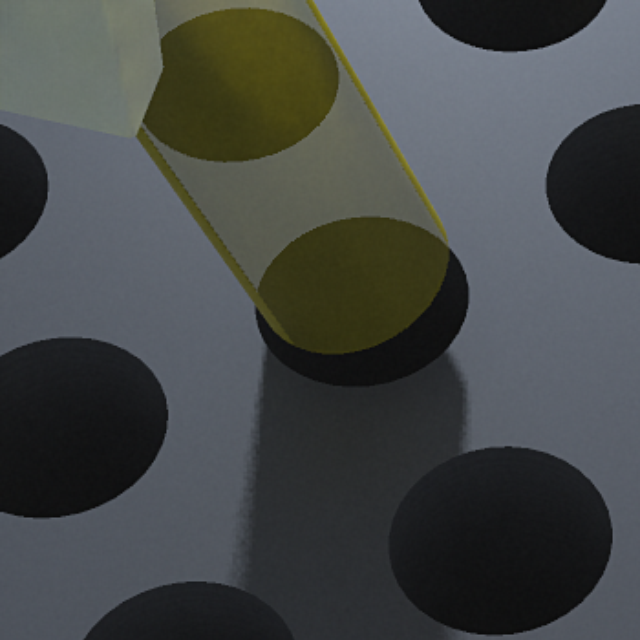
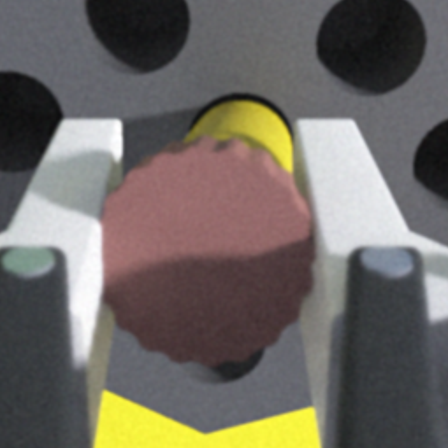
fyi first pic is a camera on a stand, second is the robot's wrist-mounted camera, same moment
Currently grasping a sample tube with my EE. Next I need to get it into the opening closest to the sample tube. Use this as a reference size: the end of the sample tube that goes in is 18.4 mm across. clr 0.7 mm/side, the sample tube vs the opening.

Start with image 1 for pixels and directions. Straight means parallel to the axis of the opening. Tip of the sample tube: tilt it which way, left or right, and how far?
13.3° to the left
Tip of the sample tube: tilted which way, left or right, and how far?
13.3° to the right
